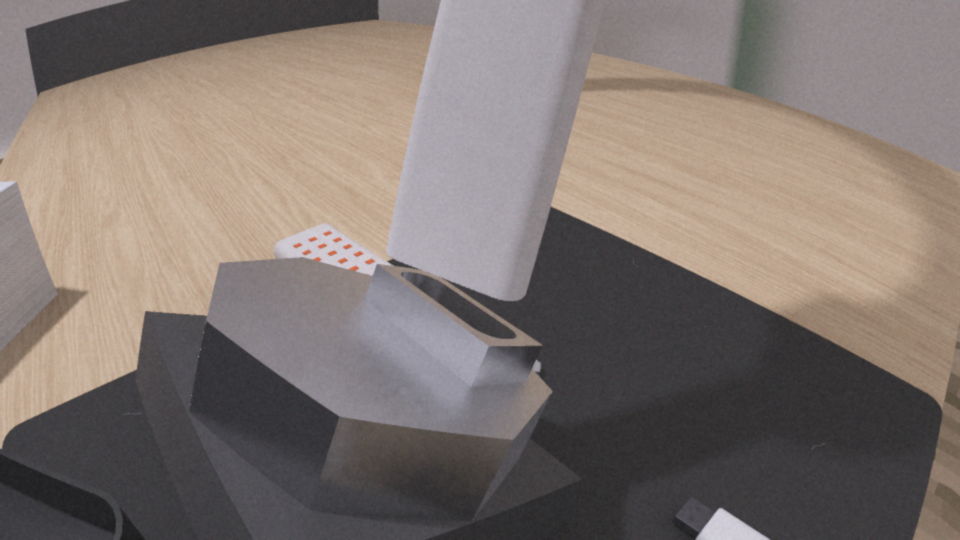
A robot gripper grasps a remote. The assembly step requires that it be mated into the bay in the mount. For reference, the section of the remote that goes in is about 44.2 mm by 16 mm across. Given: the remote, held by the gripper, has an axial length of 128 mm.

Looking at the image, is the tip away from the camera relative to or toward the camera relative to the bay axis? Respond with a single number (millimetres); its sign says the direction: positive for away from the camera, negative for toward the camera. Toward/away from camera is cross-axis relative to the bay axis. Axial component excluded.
-2.3

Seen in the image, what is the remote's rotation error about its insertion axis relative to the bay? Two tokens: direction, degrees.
anticlockwise 24

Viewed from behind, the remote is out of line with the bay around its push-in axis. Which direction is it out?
Counterclockwise

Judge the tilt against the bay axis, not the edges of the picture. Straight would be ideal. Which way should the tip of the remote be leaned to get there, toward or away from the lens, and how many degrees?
Toward the lens, 8°

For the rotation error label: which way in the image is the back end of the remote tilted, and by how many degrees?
Left, 8°

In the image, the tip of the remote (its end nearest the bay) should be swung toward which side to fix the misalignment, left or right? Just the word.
left
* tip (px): [454, 271]
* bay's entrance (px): [455, 302]
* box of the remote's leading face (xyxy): [386, 246, 525, 301]
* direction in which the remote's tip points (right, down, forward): [-0.23, 0.92, 0.32]
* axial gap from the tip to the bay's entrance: 9.3 mm
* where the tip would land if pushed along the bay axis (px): [443, 300]
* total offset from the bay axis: 4.5 mm
